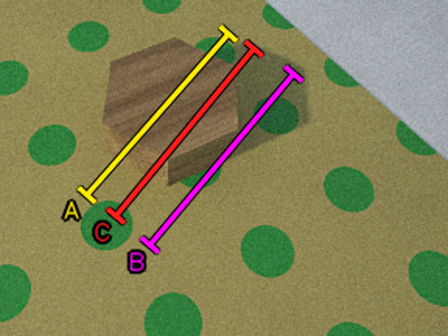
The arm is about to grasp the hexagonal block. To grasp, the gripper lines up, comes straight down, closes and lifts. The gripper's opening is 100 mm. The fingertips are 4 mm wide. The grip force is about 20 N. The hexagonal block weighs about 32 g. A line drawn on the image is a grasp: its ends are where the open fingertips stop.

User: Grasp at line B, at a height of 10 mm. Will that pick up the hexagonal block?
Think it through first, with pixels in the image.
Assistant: Open fingertips: [149, 245] and [293, 73]
Way in: clear.
The fingers overlap it by 13 mm from their tips.
They only catch its edge, so the first finger pushes it aside.
Answer: No
